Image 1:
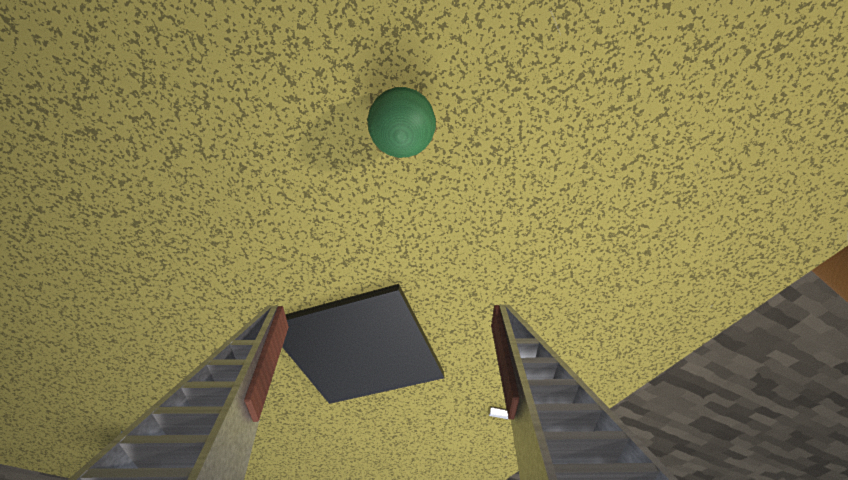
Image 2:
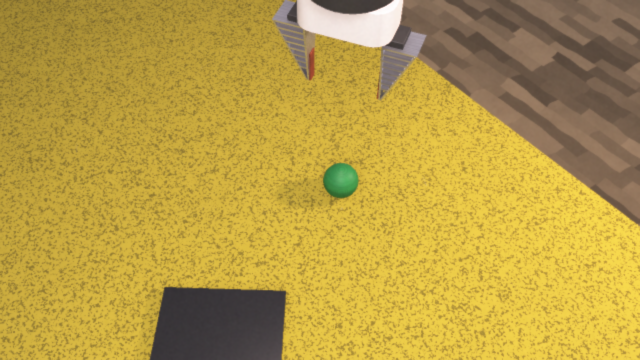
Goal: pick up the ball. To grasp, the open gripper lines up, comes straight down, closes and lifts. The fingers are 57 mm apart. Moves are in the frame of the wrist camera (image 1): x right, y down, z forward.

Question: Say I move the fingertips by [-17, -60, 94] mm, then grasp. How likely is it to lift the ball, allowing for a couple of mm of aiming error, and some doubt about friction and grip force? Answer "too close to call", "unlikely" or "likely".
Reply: unlikely
